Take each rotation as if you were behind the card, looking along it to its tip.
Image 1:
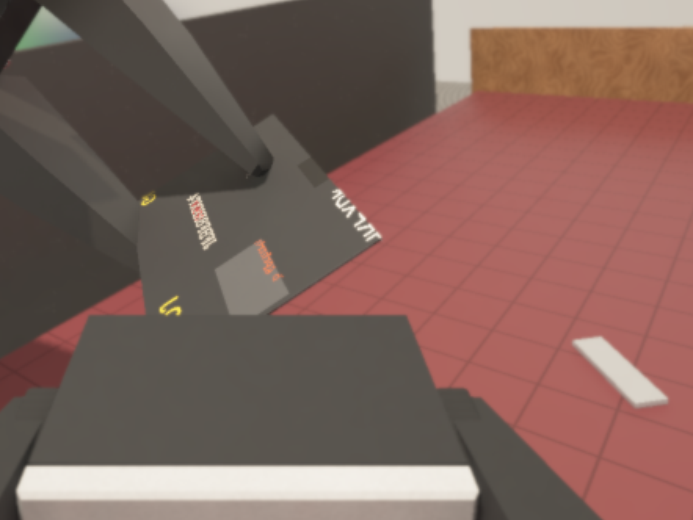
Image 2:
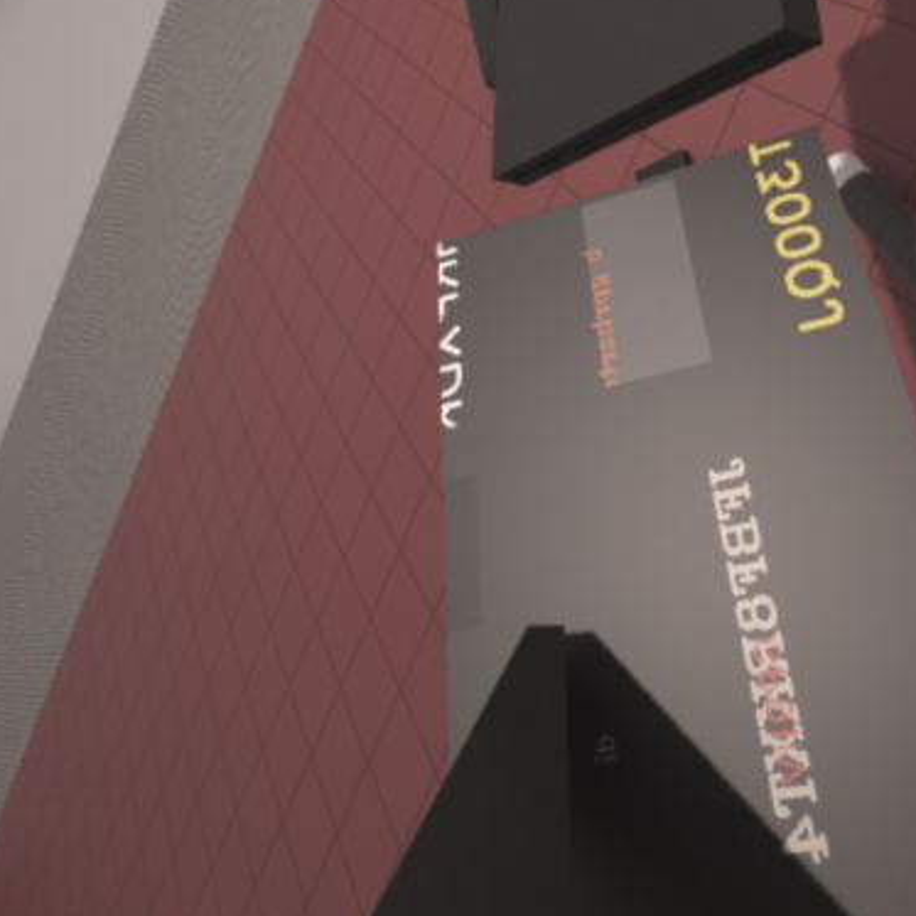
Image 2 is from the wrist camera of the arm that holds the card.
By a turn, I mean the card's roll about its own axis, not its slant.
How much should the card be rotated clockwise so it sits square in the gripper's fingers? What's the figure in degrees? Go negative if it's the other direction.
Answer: 25
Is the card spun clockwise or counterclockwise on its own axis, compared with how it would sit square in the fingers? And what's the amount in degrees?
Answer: 25° counterclockwise
